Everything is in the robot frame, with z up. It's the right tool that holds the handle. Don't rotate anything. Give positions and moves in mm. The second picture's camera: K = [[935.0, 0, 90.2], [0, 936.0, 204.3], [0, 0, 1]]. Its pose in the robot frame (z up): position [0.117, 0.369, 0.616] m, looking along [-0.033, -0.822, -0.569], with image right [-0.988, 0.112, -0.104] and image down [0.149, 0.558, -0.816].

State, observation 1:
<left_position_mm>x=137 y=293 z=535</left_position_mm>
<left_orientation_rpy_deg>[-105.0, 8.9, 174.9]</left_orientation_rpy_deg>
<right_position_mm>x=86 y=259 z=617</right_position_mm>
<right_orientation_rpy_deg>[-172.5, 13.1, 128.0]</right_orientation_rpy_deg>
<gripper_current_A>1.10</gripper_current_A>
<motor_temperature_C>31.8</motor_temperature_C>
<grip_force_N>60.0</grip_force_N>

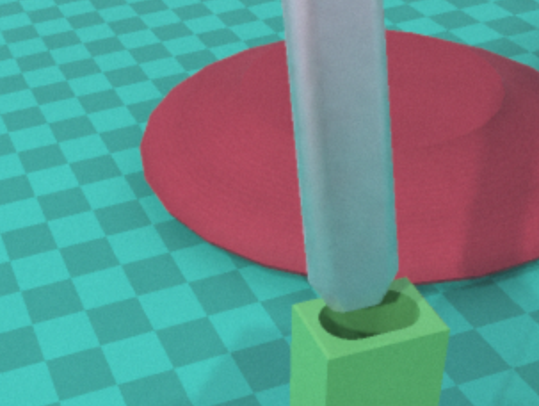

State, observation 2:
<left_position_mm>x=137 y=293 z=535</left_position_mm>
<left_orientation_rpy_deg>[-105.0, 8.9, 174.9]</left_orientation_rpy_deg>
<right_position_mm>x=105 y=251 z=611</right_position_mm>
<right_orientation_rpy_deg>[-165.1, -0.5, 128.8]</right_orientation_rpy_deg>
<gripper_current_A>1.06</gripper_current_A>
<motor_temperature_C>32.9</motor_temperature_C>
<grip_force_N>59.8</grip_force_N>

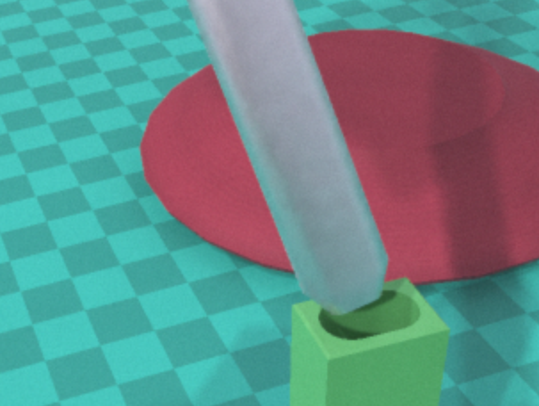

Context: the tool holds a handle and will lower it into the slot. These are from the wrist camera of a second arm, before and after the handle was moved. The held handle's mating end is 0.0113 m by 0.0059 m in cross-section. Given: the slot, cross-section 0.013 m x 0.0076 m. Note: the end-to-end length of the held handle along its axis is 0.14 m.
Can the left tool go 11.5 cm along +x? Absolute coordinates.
x=252 y=293 z=535
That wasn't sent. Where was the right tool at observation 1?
x=86 y=259 z=617
